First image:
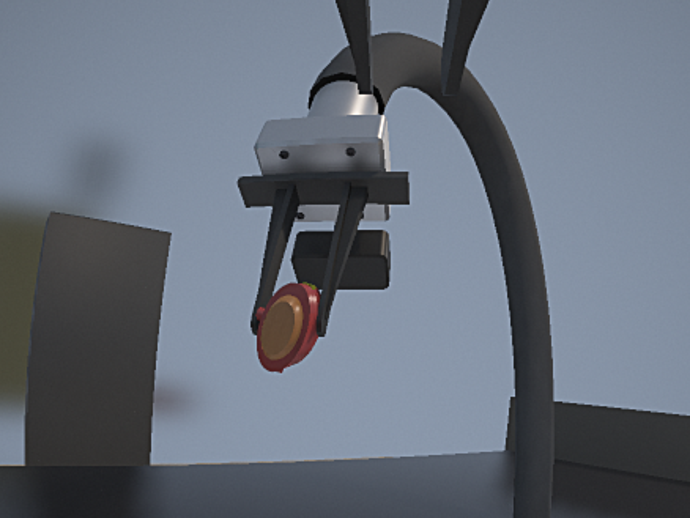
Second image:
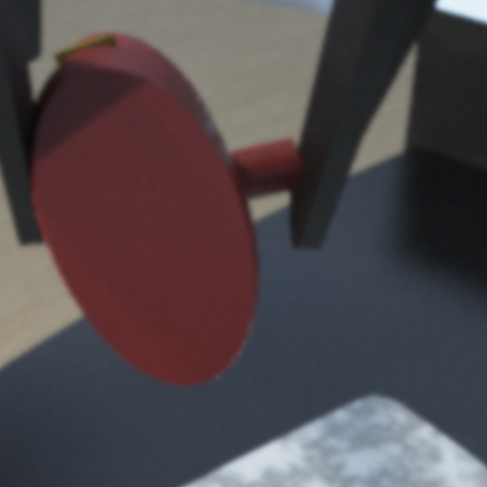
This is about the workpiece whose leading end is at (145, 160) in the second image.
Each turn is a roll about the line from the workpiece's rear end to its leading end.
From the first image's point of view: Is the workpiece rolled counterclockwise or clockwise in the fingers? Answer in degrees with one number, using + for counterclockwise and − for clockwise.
-18
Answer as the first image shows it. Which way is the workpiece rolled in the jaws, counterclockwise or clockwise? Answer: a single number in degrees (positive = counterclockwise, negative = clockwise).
-18
